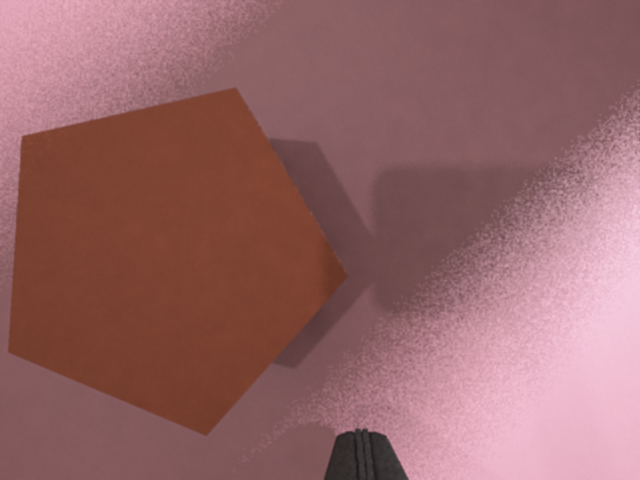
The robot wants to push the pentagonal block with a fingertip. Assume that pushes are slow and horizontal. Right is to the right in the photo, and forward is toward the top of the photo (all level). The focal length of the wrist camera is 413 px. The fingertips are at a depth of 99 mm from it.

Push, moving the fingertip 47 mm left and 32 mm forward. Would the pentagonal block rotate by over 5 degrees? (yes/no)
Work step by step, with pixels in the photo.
The push goes from (360, 445) to (159, 313).
In the photo, it goes mostly left.
The center of mass is at (199, 251). Projected to the push's height, it's at (205, 249).
The push's line passes below the center of mass.
Pushing left, below the center of mass, turns it clockwise.
Answer: yes

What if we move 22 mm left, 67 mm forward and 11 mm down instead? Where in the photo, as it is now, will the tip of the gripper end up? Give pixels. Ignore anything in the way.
(272, 167)
